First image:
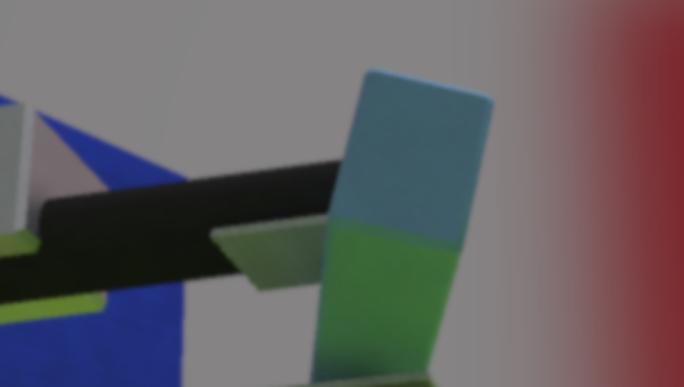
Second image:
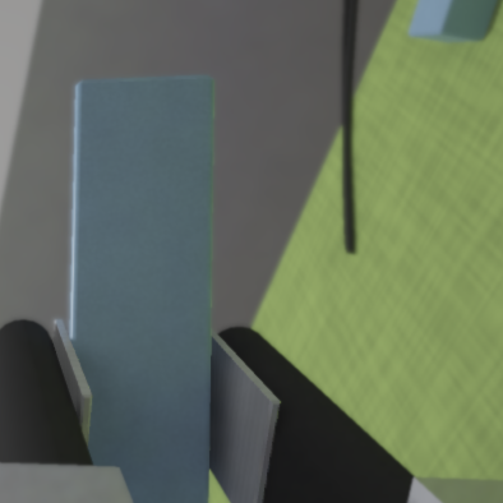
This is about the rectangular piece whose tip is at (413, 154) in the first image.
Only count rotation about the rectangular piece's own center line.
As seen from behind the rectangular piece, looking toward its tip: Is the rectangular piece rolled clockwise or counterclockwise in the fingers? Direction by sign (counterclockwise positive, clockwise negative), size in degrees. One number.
13
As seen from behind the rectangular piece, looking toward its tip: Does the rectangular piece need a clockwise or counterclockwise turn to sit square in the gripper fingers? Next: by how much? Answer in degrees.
13° clockwise
